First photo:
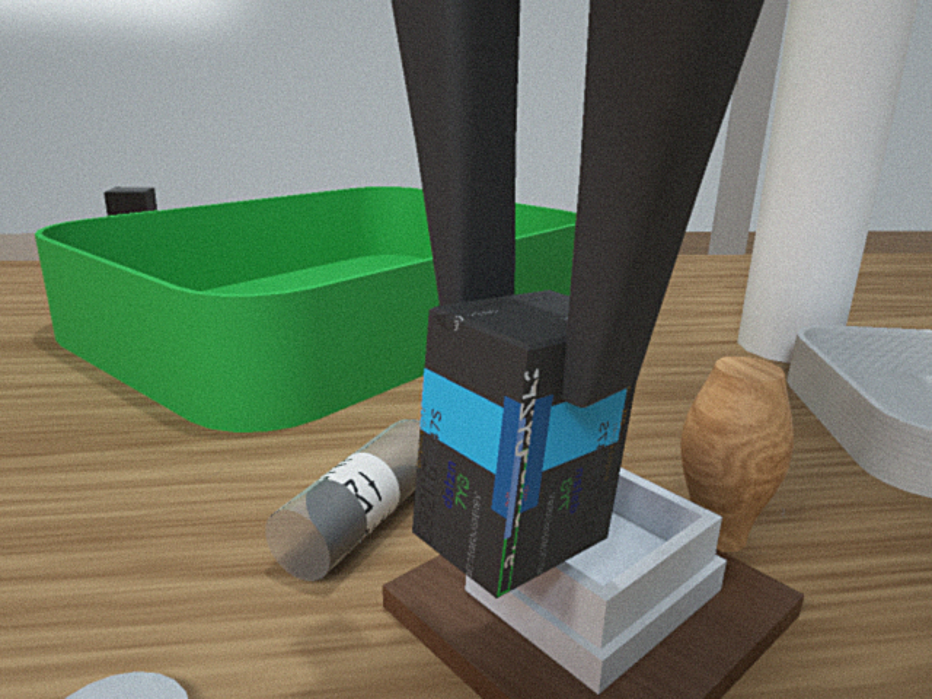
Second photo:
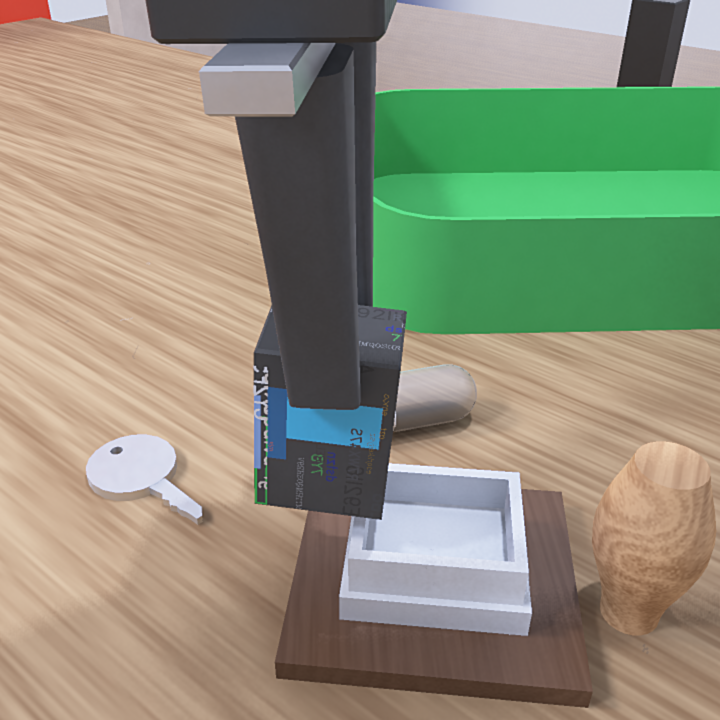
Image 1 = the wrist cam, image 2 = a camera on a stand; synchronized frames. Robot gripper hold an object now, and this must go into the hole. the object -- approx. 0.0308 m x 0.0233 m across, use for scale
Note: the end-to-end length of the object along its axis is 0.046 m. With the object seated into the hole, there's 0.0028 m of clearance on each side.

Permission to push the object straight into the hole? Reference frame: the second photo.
Not yet. Tilt the object's tail end 4 degrees to the left, pivoting on its leading end. Shift the object 29 mm to the right and 2 mm toward the viewer. Then push it straight in.
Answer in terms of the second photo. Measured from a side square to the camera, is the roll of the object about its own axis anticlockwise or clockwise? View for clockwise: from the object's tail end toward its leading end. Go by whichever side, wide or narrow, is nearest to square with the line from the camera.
Clockwise
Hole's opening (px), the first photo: (602, 517)
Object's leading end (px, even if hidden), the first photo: (511, 538)
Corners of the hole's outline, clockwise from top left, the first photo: (499, 518), (601, 465), (703, 516), (603, 586)
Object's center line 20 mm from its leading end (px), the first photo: (523, 446)
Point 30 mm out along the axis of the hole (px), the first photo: (616, 395)
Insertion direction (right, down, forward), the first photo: [-0.03, 0.93, 0.36]
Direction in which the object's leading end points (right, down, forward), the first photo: [-0.09, 0.94, 0.32]
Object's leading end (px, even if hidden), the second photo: (324, 480)
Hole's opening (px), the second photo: (439, 512)
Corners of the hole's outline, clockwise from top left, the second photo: (372, 469), (508, 479), (515, 562), (361, 549)
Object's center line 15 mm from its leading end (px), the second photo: (327, 435)
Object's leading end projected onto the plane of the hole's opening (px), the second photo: (325, 502)
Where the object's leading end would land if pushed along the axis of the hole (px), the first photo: (509, 571)
